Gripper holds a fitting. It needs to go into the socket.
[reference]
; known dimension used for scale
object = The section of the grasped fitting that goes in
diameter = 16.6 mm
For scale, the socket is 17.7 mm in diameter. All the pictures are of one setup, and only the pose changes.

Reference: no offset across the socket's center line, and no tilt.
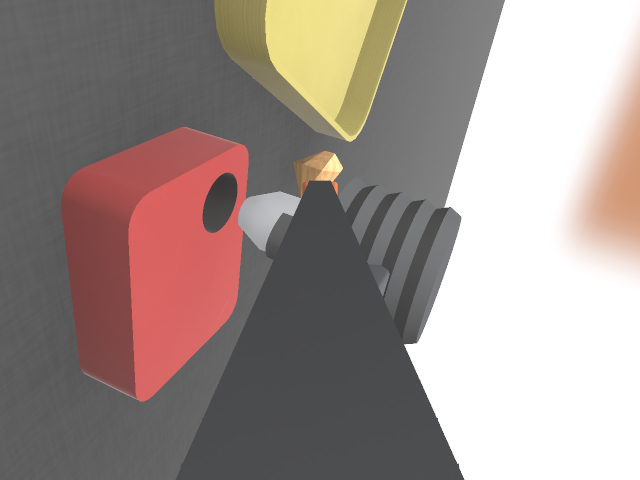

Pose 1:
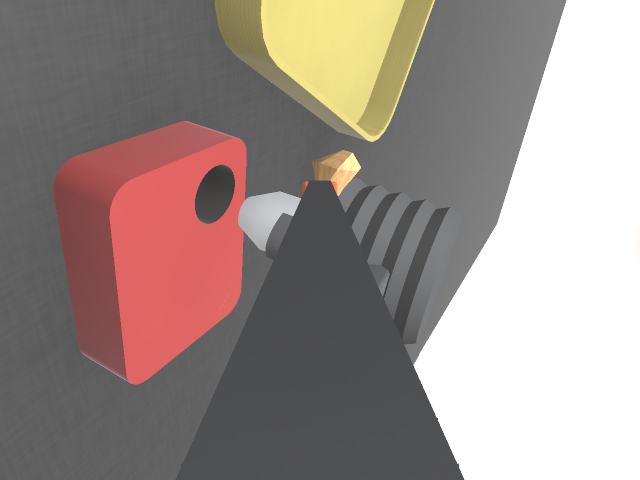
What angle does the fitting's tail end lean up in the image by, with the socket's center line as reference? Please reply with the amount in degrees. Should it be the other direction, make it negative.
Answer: +2

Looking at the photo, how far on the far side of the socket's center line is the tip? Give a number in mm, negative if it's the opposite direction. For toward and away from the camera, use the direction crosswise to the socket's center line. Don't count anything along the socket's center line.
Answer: -1

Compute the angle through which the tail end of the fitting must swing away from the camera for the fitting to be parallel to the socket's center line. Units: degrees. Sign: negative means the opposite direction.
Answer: -6

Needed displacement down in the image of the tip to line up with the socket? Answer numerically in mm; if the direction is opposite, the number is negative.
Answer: -1

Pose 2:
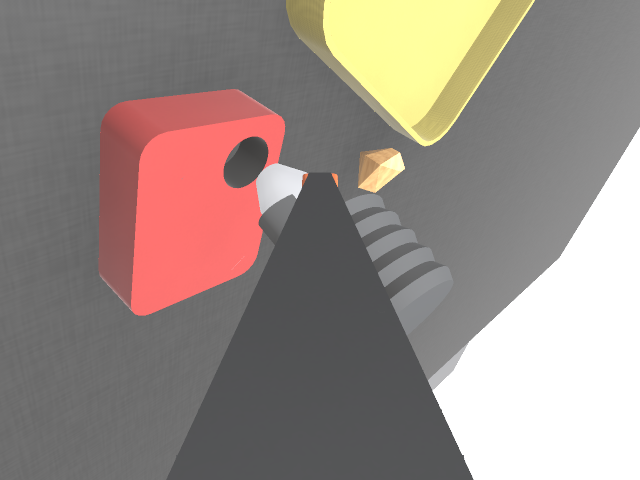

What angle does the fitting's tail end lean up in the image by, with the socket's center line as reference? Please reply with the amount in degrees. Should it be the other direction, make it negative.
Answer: -12

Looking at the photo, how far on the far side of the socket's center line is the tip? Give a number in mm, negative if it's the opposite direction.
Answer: -9

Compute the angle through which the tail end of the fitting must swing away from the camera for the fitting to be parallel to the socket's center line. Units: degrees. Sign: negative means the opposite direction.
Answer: -5

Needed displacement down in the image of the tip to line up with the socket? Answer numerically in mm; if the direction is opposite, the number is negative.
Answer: +1
